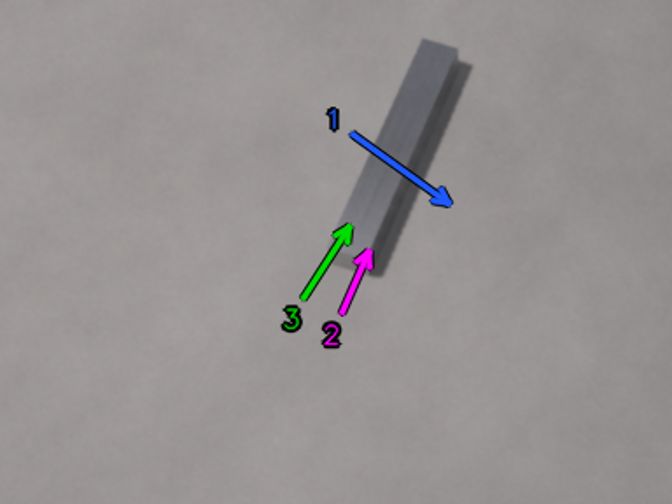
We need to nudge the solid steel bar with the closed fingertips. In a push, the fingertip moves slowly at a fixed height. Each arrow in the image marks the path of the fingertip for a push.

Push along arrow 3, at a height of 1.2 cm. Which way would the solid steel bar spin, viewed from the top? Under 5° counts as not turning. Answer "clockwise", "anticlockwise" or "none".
none

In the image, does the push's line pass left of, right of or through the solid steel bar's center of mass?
Through it

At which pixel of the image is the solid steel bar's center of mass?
(397, 153)

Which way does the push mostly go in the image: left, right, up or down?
up

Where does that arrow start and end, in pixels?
From (303, 297) to (349, 227)
